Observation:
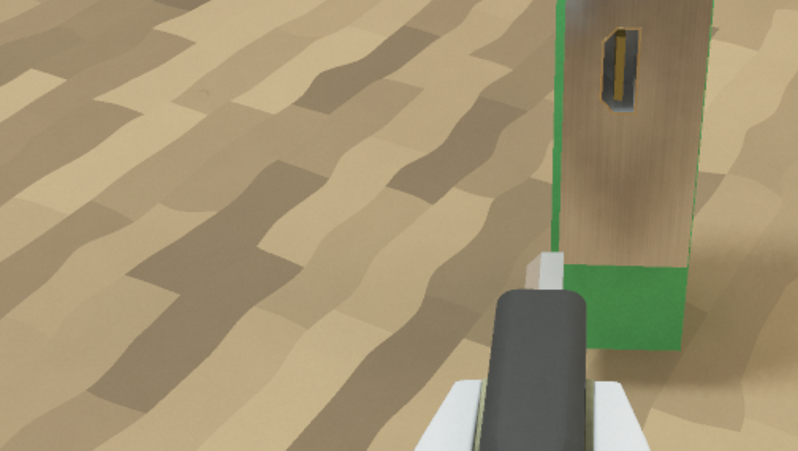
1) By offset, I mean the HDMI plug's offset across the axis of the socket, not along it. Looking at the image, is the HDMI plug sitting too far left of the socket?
Yes

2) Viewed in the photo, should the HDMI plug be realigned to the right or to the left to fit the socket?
Right

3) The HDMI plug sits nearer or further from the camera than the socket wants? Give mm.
Further, 8.2 mm.

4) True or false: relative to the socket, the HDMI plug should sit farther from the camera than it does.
False
